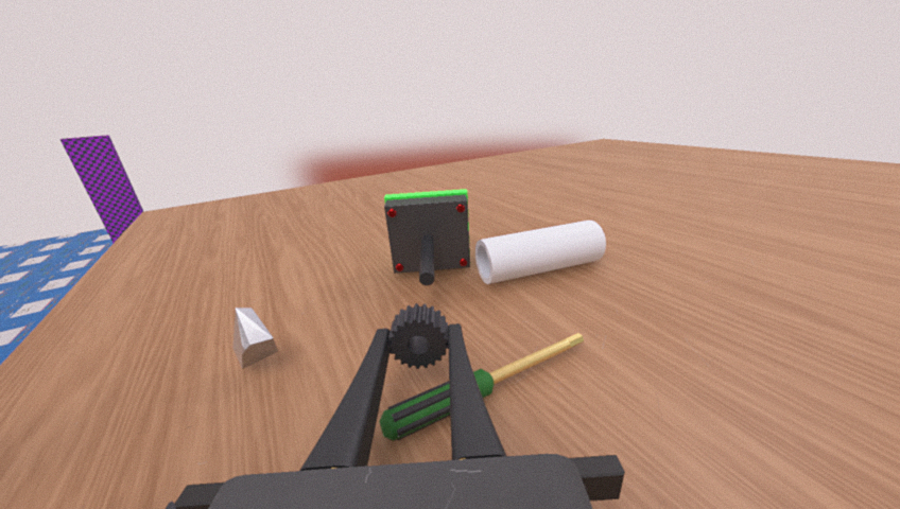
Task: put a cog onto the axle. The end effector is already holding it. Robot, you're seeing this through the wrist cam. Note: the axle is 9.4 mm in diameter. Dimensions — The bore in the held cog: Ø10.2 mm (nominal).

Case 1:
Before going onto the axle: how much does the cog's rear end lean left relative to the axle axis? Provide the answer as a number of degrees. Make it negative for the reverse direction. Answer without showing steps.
+2
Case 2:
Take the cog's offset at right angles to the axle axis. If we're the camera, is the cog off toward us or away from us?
away from us
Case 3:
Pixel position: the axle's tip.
(426, 279)
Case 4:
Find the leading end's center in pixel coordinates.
(420, 327)
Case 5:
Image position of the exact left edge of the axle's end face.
(419, 279)
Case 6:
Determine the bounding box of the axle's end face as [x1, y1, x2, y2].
[419, 272, 434, 285]
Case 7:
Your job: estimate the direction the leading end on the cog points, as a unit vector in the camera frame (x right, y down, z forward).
[-0.04, -0.39, 0.92]
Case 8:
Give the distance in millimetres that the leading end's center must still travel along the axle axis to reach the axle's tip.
45 mm
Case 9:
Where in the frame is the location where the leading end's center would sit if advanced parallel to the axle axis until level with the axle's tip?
(422, 282)
